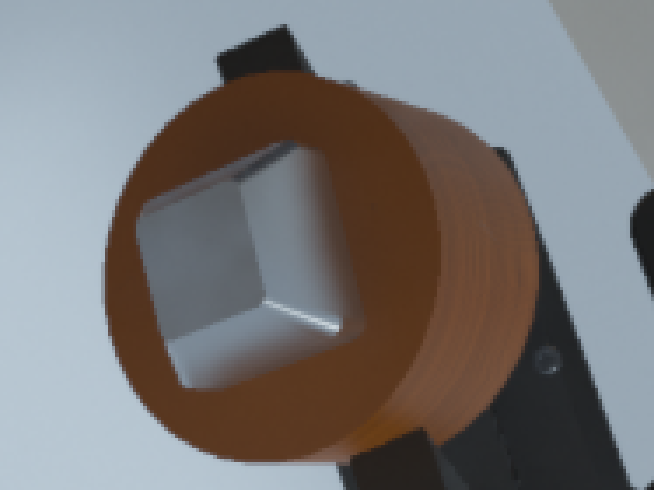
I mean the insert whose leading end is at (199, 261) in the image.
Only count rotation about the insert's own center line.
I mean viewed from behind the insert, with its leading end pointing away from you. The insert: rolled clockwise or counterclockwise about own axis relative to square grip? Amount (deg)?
counterclockwise, 8°
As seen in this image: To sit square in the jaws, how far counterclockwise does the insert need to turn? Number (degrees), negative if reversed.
+8
